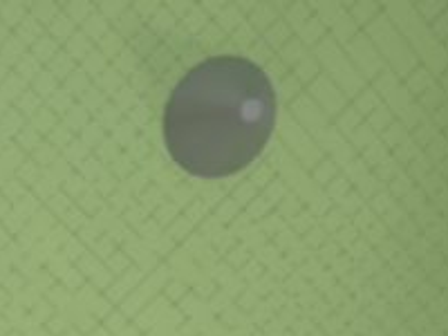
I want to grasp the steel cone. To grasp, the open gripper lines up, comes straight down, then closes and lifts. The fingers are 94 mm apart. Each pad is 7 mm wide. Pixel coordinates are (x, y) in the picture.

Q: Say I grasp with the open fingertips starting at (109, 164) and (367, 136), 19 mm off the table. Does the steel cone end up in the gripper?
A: No.
